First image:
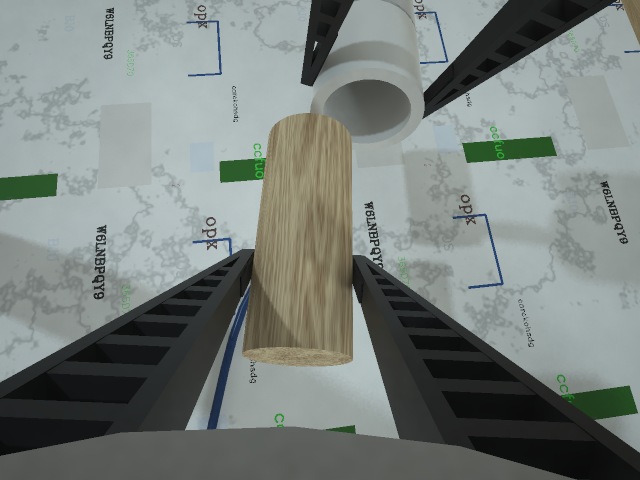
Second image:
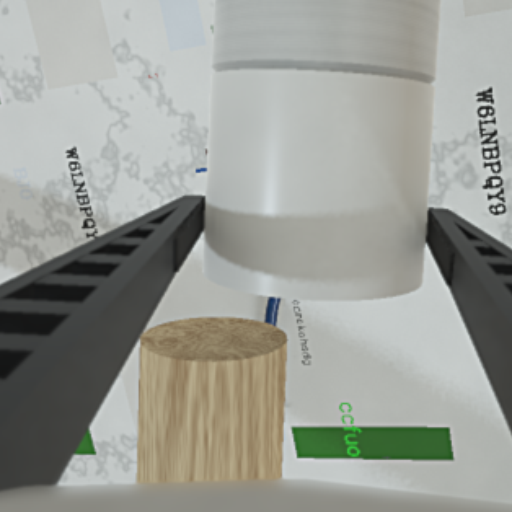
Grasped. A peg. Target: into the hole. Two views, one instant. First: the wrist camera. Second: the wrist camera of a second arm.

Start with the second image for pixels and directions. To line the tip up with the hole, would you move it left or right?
Right
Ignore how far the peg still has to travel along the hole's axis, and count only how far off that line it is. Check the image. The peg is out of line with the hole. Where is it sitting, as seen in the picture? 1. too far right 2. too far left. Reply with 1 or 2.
2
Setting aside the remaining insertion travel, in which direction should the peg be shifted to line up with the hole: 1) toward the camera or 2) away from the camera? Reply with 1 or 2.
1
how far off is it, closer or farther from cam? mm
farther, 7.8 mm
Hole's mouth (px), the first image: (366, 114)
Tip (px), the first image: (310, 143)
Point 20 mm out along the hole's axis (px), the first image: (366, 154)
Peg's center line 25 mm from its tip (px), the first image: (306, 199)
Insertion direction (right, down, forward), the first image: [0.05, -0.88, 0.47]
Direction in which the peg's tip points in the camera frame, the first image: [0.04, -0.88, 0.47]
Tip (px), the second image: (215, 336)
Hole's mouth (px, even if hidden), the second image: (313, 273)
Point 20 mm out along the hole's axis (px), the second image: (308, 368)
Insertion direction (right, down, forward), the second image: [0.05, -1.00, -0.06]
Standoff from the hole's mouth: 16.3 mm
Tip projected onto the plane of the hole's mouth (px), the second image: (218, 262)
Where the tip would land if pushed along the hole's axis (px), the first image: (312, 111)
